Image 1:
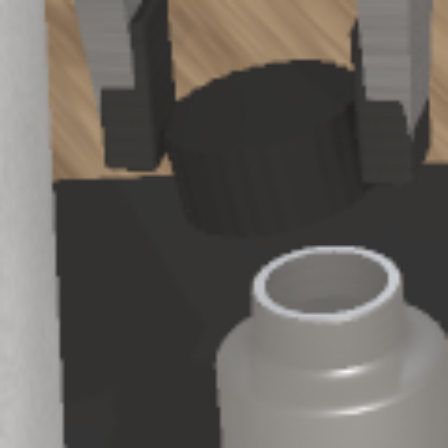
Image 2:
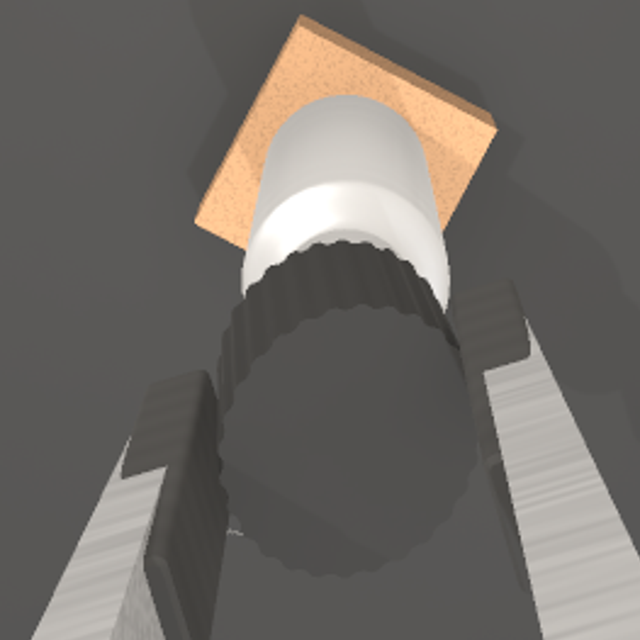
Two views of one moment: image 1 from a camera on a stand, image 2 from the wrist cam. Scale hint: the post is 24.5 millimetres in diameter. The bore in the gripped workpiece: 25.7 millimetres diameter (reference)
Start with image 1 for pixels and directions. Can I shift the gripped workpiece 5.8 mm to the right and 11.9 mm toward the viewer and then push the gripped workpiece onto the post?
No. That move goes the wrong way. Swing the gripped workpiece's rear end 9° to the right and 4° toward the viewer, pivoting on its leading end. Move the gripped workpiece 5.8 mm to the right and 11.9 mm away from the viewer. Then guide it straight on.
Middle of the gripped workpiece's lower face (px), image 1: (282, 188)
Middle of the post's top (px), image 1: (326, 282)
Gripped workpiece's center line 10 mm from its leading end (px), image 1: (267, 132)
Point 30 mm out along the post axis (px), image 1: (313, 117)
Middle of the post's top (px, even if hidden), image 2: (346, 332)
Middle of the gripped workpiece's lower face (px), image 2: (335, 357)
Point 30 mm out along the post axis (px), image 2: (346, 490)
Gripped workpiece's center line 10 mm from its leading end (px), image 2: (347, 411)
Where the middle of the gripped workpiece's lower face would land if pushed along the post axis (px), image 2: (336, 254)
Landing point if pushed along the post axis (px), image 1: (293, 322)
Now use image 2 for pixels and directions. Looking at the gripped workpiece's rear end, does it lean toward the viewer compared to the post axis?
Yes
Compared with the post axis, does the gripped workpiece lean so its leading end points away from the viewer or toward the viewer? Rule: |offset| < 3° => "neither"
neither
